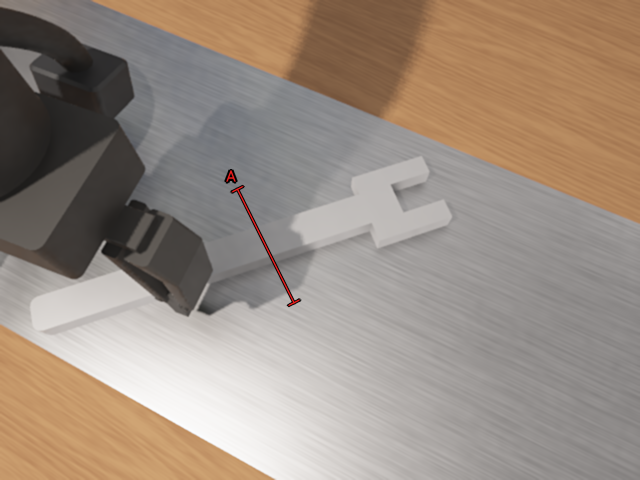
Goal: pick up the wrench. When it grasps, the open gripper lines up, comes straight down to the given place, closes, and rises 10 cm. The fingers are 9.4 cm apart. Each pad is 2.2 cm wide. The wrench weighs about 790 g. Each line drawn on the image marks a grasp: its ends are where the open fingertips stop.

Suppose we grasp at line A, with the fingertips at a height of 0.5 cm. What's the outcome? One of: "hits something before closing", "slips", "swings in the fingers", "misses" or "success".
success
